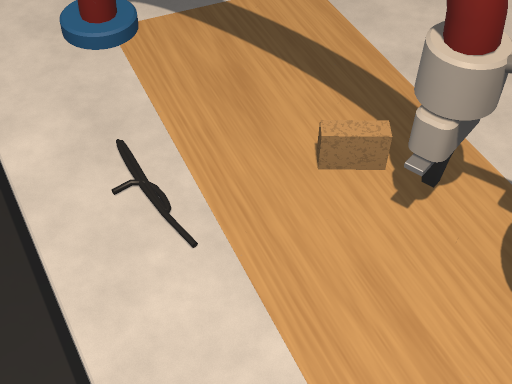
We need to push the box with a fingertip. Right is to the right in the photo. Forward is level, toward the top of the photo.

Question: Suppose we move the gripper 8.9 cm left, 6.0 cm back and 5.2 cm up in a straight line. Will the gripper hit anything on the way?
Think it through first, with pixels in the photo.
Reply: Path of the gripper's tip: (430, 181) to (346, 187)
Height above the table: 0.6 cm to 5.8 cm
Nothing is in the way.
Answer: No.
